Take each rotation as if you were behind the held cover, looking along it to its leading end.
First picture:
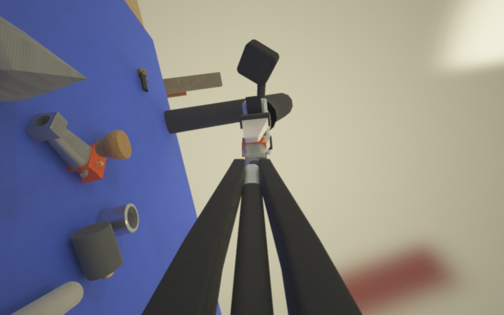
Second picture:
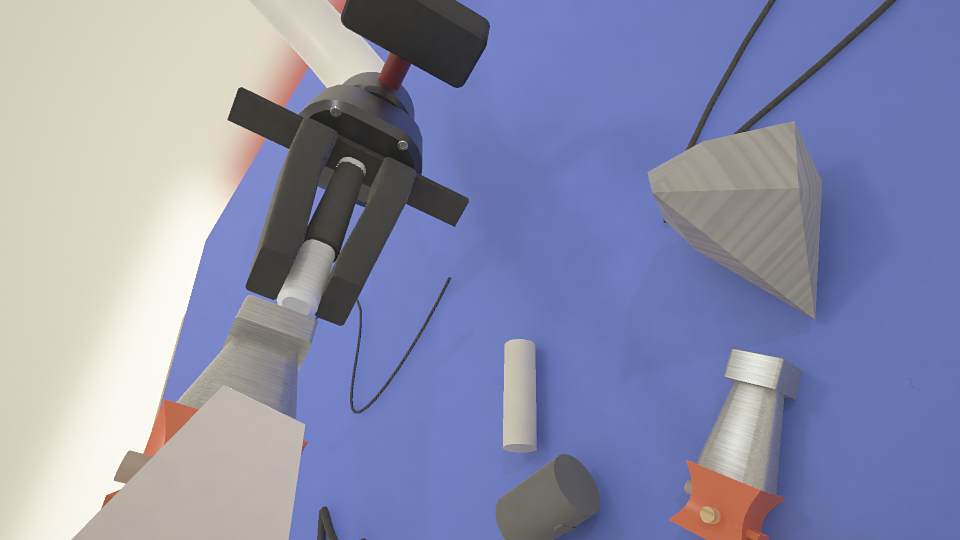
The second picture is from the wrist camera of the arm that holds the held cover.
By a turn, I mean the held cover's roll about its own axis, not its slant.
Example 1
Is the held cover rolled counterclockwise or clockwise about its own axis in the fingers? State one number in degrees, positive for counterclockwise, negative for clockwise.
7
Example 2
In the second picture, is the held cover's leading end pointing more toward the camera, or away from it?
Away
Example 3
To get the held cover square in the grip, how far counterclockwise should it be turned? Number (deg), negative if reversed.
-7
